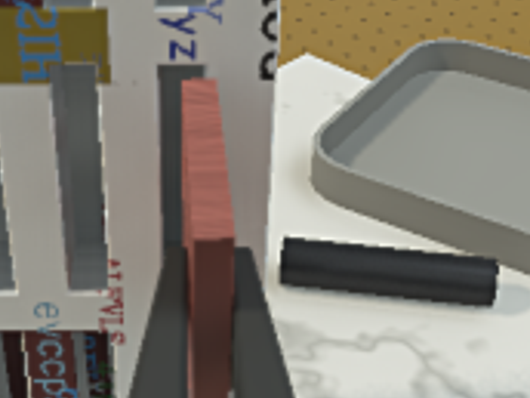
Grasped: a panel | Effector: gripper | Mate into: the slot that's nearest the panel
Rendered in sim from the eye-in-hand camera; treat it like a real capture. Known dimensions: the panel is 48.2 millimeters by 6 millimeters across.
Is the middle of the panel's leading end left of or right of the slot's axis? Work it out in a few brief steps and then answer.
Leading end at (198, 192), slot at (182, 188)
Gap along the axis ≈ 1.2 mm
Pushed straight in, it lands at (198, 188)
Its miss has a component of 16.0 px right
Scale that way ≈ 5.35 px/mm
Offset = 16.0 / 5.35 = 3.0 mm
Answer: right

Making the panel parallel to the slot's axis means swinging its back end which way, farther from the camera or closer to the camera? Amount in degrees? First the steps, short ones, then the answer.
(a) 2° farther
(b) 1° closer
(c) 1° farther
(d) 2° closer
Leading end at (198, 192)
30 mm back along its center line: (207, 300)
If it were straight, that would be at (199, 295)
The difference has a component of 5.4 px farther from the camera
At about 4.71 px/mm, that's 5.4 / 4.71 = 1.1 mm
Its back end leans asin(1.1 / 30) = 2° that way, so its leading end points closer to the camera
Answer: d

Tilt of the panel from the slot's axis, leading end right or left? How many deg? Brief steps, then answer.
Leading end at (198, 192)
30 mm back along its center line: (207, 300)
If it were straight, that would be at (199, 295)
The difference has a component of 8.3 px right
At about 6.11 px/mm, that's 8.3 / 6.11 = 1.4 mm
Its back end leans asin(1.4 / 30) = 3° that way, so its leading end points left
Answer: 3° left
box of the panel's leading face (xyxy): [181, 78, 216, 289]
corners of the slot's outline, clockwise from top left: (157, 66), (205, 66), (203, 292), (162, 292)
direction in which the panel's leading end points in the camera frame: [-0.04, -0.62, 0.78]
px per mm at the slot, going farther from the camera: 4.5
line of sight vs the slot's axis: 34°
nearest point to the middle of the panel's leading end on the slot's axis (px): (182, 191)
